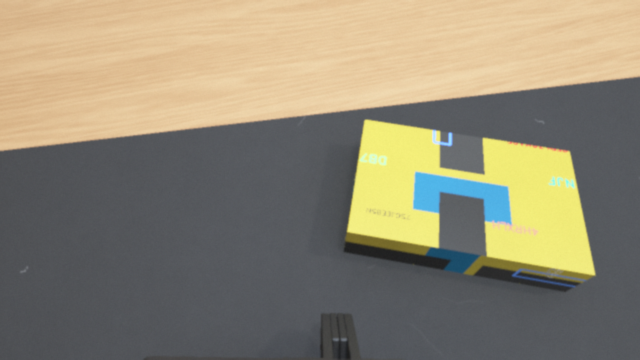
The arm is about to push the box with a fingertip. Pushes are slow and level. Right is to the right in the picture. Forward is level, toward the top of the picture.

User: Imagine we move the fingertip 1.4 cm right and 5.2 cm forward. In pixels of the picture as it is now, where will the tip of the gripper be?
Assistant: [364, 205]

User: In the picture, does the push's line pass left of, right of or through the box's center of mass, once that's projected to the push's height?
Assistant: Left of it

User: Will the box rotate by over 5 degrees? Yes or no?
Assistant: Yes

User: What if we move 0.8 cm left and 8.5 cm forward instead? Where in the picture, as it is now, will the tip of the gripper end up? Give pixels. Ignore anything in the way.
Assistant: [315, 144]

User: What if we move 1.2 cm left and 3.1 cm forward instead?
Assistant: [303, 248]
